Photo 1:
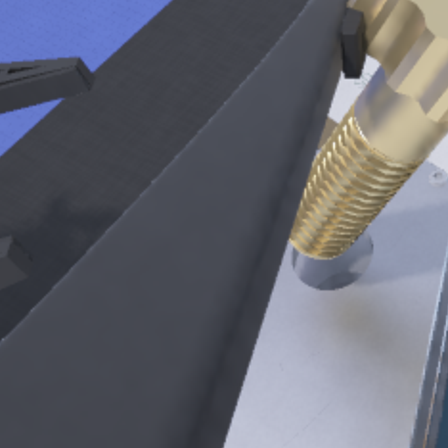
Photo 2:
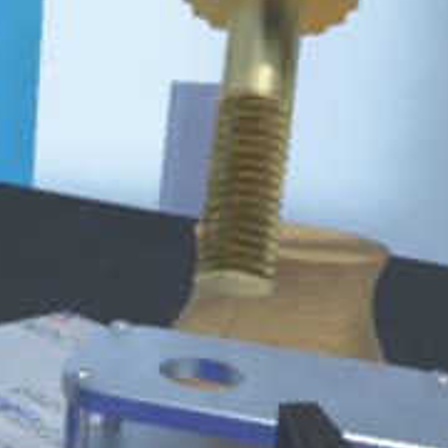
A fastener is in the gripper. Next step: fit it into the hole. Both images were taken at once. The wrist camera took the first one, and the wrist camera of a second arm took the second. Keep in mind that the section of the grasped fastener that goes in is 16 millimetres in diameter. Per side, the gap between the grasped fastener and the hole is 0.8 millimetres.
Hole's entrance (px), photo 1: [332, 252]
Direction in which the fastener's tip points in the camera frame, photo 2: [-0.15, 0.97, -0.20]
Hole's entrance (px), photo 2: [200, 372]
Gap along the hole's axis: 18.6 mm
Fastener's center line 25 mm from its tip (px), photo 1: [367, 160]
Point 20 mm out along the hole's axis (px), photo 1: [320, 200]
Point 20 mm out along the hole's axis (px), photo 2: [212, 277]
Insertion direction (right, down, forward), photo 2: [-0.08, 0.96, 0.28]
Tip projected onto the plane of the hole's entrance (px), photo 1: [330, 269]
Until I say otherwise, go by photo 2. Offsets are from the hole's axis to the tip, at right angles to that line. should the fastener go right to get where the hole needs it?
no
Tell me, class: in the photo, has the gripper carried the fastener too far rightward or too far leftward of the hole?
It has carried it too far rightward.
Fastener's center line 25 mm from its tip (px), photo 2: [247, 168]
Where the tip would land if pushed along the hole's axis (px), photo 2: [221, 374]
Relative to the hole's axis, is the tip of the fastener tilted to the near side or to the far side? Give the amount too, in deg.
28 deg to the near side
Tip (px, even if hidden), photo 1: [318, 222]
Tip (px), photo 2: [232, 286]
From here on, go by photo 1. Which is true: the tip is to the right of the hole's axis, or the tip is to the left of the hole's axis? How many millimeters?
1.3 mm left
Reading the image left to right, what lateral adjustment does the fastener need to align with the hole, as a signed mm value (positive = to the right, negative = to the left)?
+1.3 mm
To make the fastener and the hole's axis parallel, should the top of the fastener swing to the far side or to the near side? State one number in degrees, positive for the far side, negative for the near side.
+12
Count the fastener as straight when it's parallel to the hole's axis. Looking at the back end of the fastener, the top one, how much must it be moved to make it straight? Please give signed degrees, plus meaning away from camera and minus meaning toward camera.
+12°
